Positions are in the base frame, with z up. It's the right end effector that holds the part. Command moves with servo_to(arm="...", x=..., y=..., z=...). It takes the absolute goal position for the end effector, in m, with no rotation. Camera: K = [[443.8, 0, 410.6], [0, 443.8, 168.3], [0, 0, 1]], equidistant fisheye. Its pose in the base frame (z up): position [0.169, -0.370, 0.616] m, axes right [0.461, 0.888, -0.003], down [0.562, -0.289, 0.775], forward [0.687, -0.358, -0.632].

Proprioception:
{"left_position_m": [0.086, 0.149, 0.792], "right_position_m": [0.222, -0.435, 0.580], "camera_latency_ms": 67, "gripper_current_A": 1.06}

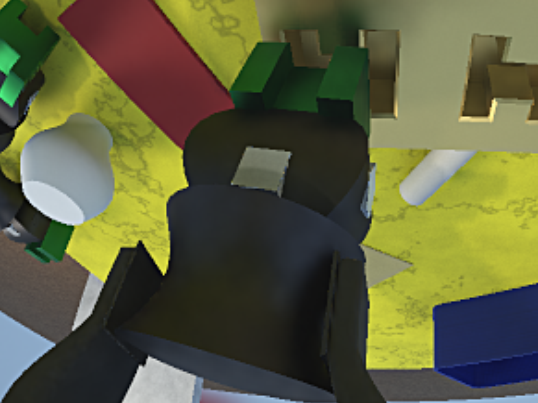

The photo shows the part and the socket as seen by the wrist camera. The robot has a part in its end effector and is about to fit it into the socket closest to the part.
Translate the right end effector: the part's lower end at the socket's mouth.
servo_to(arm="right", x=0.225, y=-0.430, z=0.576)
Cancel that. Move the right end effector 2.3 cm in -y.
servo_to(arm="right", x=0.222, y=-0.458, z=0.580)
